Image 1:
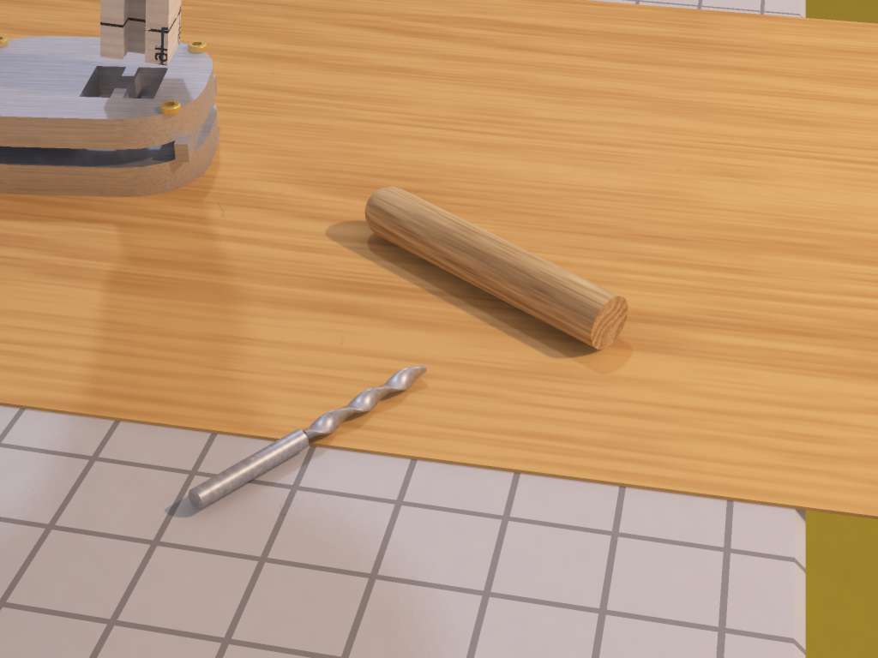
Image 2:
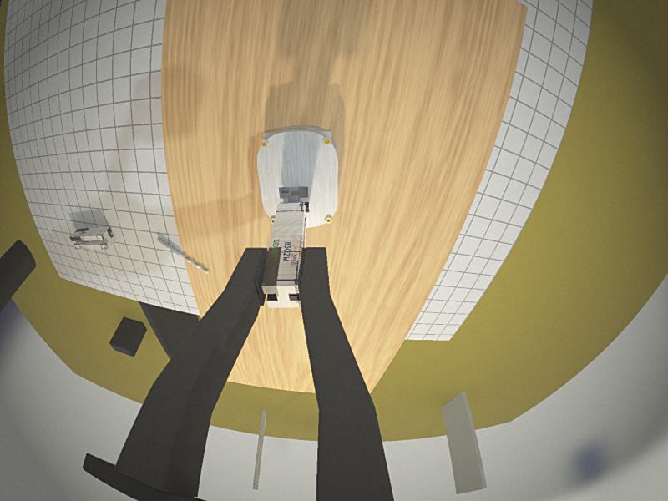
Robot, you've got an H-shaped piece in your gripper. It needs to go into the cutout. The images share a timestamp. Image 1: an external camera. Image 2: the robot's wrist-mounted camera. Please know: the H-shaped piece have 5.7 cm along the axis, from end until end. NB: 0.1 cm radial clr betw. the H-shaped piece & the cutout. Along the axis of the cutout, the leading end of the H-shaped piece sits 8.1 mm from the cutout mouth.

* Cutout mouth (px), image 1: (124, 82)
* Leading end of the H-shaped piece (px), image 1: (140, 49)
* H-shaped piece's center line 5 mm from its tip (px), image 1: (141, 27)
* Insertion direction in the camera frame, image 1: [-0.01, 0.83, 0.56]
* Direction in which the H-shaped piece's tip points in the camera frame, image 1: [-0.12, 0.85, 0.52]
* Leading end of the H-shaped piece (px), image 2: (292, 214)
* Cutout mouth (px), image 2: (294, 200)
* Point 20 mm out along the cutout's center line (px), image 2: (289, 217)
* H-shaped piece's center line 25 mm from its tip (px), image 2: (288, 243)
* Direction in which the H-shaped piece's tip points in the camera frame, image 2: [-0.05, -0.68, 0.73]
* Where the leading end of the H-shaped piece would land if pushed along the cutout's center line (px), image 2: (294, 207)
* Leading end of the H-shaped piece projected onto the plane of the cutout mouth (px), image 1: (144, 83)
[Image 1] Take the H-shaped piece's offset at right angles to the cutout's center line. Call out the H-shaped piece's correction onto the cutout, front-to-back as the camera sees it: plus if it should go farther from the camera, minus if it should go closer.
+1.4 mm
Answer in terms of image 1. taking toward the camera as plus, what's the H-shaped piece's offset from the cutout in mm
+1.4 mm
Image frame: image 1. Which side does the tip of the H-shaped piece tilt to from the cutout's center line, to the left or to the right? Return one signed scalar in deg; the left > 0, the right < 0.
6.6
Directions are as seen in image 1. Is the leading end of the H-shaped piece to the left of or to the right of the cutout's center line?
Right
